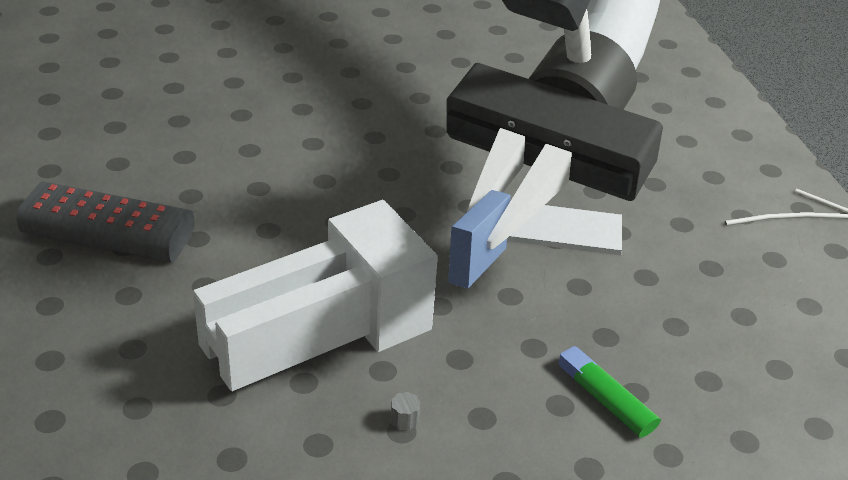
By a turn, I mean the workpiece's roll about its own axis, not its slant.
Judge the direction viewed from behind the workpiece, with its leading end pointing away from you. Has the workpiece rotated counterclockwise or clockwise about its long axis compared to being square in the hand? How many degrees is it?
clockwise, 5°
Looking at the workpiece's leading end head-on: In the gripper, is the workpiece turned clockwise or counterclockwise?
counterclockwise
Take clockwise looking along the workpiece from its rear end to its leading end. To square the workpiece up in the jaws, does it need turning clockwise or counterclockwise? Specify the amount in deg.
counterclockwise, 5°
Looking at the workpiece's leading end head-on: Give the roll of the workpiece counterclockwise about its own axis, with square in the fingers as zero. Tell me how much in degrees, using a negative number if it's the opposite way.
5
